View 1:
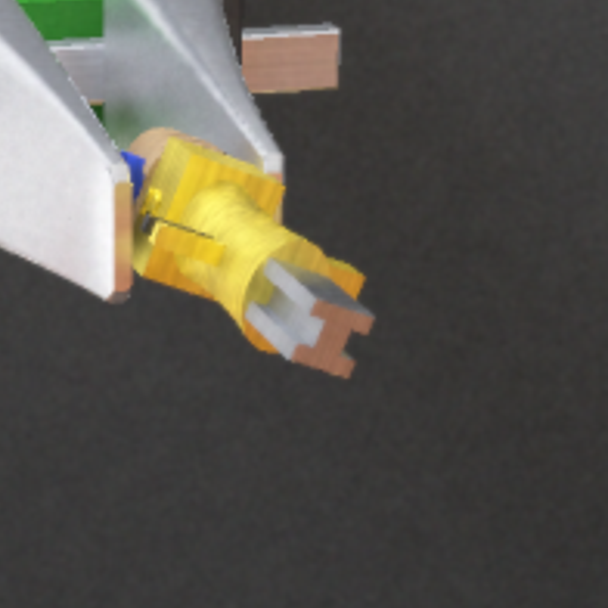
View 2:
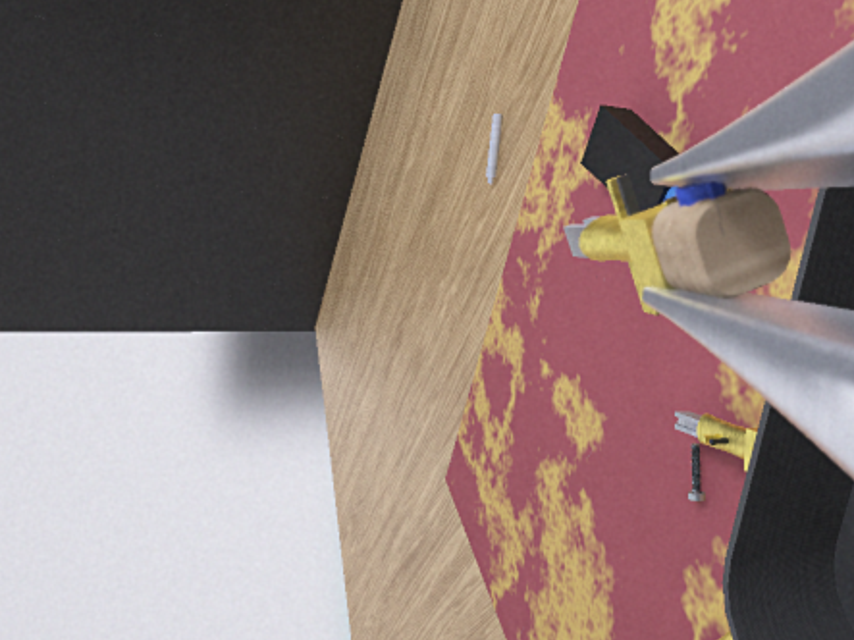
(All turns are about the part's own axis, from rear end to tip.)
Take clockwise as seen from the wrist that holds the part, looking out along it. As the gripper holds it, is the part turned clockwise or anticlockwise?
anticlockwise

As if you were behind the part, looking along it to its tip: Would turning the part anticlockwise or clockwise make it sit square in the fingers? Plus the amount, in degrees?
22 degrees clockwise

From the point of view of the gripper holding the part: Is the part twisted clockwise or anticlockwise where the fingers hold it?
anticlockwise

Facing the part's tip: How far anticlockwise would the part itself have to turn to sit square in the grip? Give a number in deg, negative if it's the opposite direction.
22

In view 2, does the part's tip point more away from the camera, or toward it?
away
